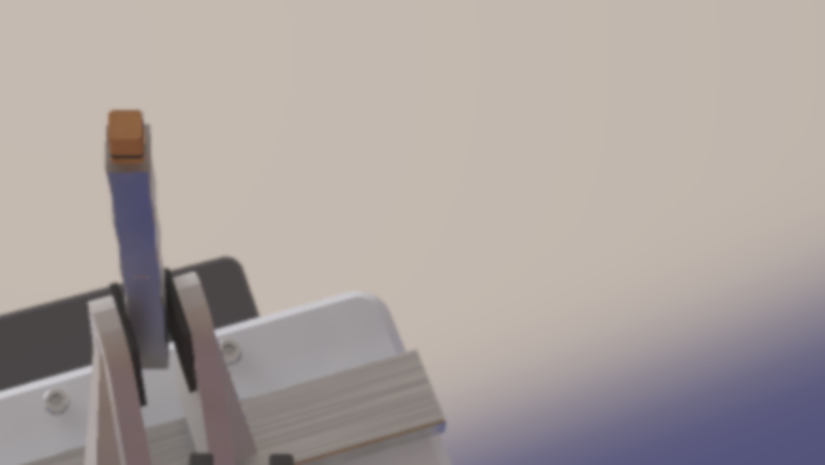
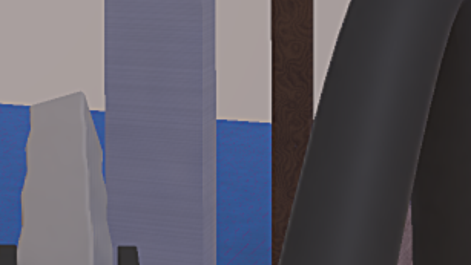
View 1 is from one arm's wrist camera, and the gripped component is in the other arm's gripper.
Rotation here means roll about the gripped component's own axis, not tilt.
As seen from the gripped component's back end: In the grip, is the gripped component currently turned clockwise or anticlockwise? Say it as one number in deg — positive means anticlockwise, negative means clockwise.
17
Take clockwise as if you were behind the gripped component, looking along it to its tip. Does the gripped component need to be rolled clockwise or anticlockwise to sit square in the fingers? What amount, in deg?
clockwise, 17°
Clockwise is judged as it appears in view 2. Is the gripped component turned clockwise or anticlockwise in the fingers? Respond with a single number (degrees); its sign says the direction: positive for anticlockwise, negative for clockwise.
17
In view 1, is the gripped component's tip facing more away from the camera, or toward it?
toward
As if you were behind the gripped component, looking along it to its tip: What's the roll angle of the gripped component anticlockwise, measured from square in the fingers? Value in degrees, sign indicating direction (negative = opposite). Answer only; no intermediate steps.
17
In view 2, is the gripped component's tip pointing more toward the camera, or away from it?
away
